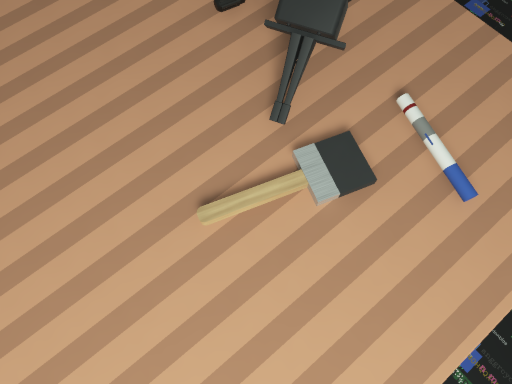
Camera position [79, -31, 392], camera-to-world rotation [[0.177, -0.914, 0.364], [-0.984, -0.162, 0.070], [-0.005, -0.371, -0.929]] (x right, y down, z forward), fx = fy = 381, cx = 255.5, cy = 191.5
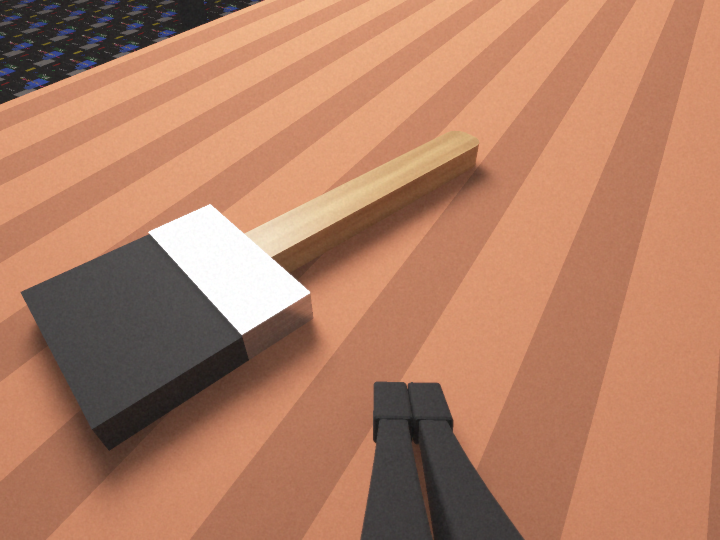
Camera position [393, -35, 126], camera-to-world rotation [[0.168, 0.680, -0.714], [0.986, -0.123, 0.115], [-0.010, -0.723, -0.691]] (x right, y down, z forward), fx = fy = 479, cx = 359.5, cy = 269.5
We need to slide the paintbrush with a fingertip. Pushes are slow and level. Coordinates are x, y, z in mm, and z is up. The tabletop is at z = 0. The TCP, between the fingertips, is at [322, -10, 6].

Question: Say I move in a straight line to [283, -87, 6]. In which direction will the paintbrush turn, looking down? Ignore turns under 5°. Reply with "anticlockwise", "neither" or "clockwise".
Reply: clockwise

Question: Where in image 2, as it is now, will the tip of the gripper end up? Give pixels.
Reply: [149, 325]

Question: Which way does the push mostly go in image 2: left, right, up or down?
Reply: left

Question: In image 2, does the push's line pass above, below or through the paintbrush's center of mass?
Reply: Below it

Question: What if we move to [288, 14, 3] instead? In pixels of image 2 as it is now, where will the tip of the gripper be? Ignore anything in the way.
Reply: [450, 303]

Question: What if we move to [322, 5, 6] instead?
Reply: [457, 385]

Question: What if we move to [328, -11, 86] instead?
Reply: [439, 158]
